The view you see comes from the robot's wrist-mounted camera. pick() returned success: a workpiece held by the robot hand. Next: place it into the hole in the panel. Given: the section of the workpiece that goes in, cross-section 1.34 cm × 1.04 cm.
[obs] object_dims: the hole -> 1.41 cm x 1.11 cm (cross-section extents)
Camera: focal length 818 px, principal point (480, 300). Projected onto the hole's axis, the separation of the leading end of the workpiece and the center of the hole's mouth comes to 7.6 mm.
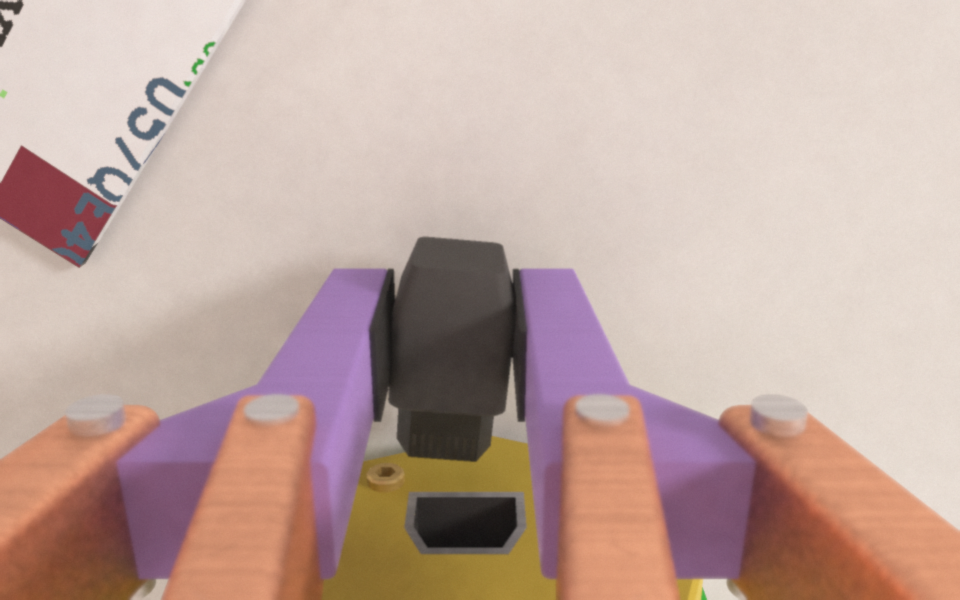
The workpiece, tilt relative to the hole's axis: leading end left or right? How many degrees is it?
5° left
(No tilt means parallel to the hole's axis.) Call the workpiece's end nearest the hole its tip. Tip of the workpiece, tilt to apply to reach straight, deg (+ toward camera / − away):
2°
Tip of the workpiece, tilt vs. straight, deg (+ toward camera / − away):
-2°
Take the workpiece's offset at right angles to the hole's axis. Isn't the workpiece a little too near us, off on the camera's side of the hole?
No
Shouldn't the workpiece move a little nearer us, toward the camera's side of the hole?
Yes
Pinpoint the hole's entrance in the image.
(465, 521)
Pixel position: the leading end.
(443, 439)
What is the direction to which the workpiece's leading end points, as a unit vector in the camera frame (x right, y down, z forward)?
[-0.09, 0.91, 0.39]
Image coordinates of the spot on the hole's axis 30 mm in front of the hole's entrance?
(464, 319)
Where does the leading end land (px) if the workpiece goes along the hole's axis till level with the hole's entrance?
(444, 484)
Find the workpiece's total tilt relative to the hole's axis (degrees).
5
